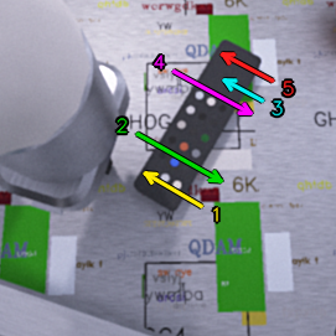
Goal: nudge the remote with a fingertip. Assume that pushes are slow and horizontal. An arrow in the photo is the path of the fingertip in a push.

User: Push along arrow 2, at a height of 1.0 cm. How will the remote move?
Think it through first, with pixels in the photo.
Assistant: The push goes from (137, 134) to (220, 180).
In the photo, it goes mostly right.
The center of mass is at (199, 122).
The push's line passes below the center of mass.
Pushing right, below the center of mass, turns it counterclockwise.
Answer: It slides, and turns counterclockwise by about 45° (seen from above).
